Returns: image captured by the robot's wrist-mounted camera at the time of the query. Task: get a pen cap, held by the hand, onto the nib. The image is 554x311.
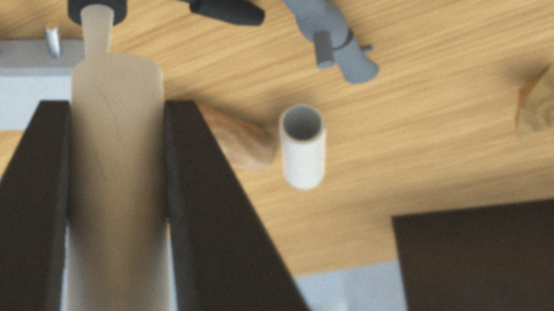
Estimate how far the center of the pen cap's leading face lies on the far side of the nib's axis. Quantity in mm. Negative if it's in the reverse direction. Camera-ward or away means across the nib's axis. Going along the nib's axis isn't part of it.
-3.2
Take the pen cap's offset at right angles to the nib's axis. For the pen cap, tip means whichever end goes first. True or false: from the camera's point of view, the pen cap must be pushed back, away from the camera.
True
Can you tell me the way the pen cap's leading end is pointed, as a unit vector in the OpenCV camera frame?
[0.00, -0.87, 0.49]
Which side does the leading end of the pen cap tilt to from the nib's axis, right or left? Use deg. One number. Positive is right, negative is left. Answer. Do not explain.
0
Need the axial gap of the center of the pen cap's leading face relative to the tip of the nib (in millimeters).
3.9
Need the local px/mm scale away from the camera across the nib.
2.5
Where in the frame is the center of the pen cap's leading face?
[116, 74]
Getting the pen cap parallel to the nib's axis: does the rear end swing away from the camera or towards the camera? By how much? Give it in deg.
1° away
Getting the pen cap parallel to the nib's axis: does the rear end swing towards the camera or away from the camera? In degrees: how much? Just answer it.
1° away
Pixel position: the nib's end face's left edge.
[86, 63]
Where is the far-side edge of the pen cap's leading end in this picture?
[116, 95]
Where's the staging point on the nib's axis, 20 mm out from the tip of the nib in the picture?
[96, 163]
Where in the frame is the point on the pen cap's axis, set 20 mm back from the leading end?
[117, 177]
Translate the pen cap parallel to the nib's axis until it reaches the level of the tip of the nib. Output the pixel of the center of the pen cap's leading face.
[116, 55]
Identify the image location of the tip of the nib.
[96, 63]
